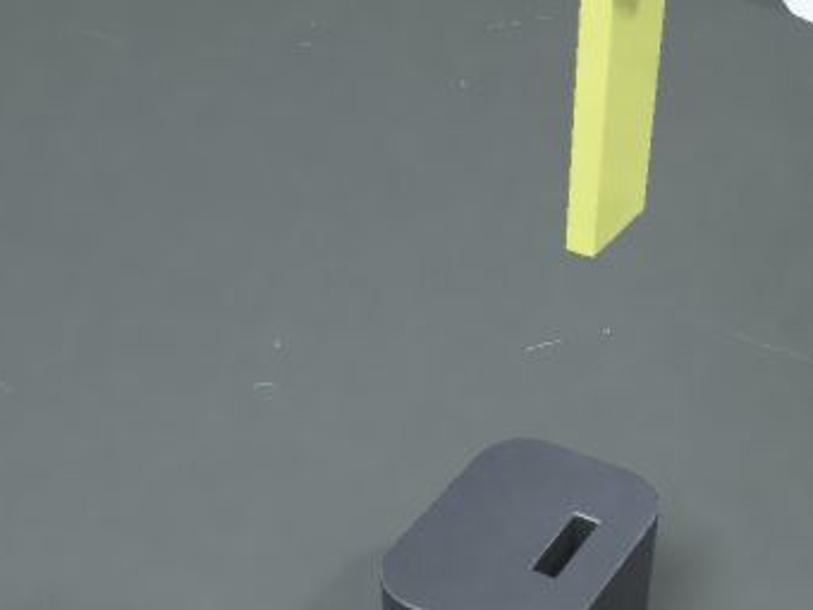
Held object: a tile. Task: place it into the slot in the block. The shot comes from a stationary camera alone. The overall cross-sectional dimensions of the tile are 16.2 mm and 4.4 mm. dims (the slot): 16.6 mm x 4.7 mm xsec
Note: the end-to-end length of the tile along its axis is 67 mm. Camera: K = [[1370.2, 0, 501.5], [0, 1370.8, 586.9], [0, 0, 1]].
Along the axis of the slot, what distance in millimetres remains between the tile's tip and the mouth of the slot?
60.4 mm
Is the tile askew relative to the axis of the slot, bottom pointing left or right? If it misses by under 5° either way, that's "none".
none
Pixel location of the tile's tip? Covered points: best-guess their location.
(605, 229)
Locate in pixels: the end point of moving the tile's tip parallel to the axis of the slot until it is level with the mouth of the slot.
(584, 538)
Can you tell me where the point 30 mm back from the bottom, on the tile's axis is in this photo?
(622, 21)
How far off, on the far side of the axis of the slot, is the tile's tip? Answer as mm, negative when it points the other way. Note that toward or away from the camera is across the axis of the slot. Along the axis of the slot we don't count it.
+1.8
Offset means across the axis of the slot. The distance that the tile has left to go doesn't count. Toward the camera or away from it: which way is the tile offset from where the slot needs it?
Away
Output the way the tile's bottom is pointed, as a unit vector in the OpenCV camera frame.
[-0.02, 0.72, 0.70]
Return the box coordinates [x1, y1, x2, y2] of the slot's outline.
[530, 513, 598, 577]
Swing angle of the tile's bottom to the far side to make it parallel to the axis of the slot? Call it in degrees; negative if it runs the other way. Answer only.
0
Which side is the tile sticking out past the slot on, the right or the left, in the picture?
right
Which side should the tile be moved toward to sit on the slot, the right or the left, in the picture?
left
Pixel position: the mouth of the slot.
(565, 544)
